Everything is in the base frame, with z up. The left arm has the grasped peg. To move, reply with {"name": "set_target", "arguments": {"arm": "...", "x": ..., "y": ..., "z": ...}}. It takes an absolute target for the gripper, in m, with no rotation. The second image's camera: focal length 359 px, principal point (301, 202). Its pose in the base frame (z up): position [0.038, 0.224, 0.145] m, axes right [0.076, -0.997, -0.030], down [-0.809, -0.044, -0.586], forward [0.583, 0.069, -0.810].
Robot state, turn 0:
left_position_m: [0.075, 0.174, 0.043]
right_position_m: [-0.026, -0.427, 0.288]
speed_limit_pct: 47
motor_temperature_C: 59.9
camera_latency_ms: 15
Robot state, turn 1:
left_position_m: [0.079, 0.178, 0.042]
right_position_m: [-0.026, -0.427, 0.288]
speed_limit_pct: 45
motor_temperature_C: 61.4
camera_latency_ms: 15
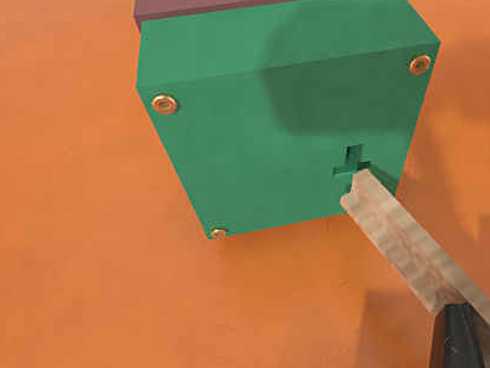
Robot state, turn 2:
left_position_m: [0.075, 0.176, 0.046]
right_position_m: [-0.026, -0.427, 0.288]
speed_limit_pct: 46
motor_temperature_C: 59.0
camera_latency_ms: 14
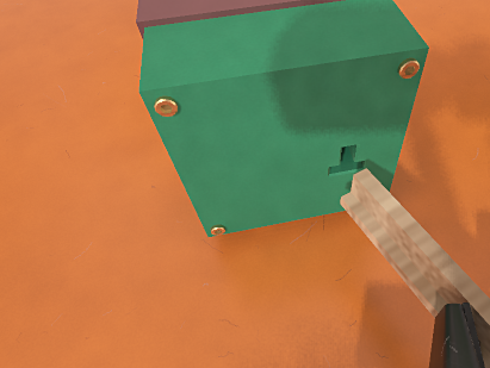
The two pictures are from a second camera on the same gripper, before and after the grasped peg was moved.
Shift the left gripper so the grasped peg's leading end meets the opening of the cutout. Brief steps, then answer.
Now at [0.075, 0.176, 0.046]
Move by [0.013, 0.003, -0.002]
x: 0.075 + 0.013 = 0.088
y: 0.176 + 0.003 = 0.179
z: 0.046 - 0.002 = 0.044
So: {"name": "set_target", "arguments": {"arm": "left", "x": 0.088, "y": 0.179, "z": 0.044}}
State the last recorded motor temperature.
59.0 C
